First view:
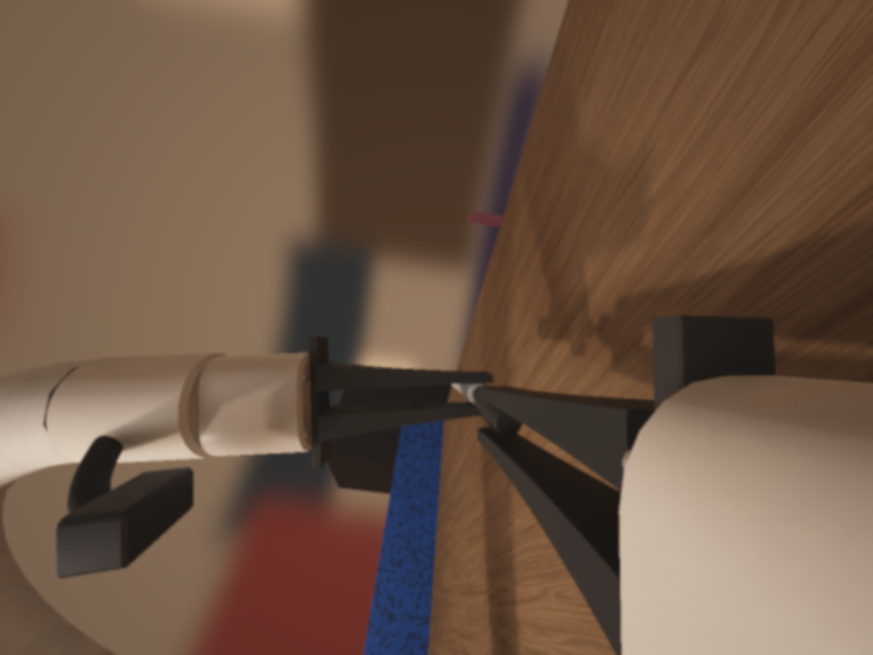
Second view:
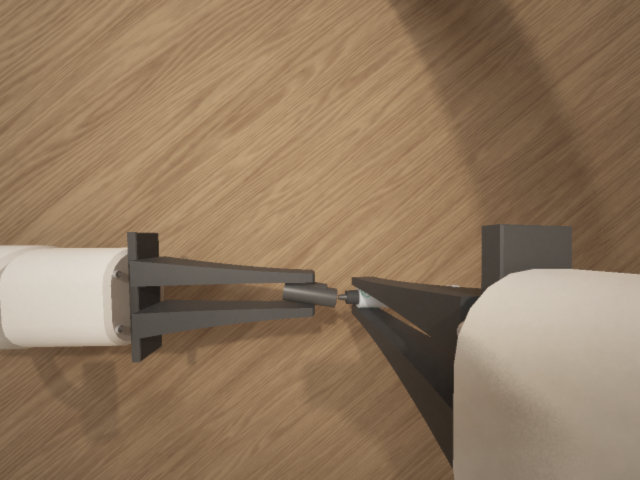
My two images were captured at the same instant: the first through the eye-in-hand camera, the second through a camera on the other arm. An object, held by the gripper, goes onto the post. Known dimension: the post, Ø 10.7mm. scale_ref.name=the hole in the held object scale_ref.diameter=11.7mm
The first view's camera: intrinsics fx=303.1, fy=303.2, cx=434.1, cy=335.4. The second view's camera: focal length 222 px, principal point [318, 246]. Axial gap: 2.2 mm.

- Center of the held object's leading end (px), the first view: [484, 398]
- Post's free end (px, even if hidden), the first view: [486, 398]
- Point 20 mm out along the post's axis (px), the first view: [495, 405]
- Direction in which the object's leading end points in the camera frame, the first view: [-0.17, -0.13, 0.98]
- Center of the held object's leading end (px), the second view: [335, 298]
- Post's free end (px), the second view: [338, 297]
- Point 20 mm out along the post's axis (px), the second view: [310, 297]
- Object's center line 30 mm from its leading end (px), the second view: [294, 291]
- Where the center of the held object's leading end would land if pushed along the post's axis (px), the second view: [338, 298]
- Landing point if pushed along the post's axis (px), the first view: [483, 397]
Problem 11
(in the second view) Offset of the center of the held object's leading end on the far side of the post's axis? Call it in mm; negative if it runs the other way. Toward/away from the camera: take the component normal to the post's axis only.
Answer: -1
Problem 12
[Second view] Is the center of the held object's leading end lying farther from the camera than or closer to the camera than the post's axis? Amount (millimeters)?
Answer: Closer, 1 mm
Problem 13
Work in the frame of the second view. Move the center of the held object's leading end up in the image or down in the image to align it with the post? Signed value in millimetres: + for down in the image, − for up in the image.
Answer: -1
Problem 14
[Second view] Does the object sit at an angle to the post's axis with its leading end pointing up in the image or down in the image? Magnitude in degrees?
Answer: Down, 9 degrees
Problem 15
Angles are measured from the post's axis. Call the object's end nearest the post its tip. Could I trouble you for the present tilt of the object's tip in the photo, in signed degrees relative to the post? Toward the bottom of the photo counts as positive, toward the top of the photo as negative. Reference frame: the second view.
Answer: +9°
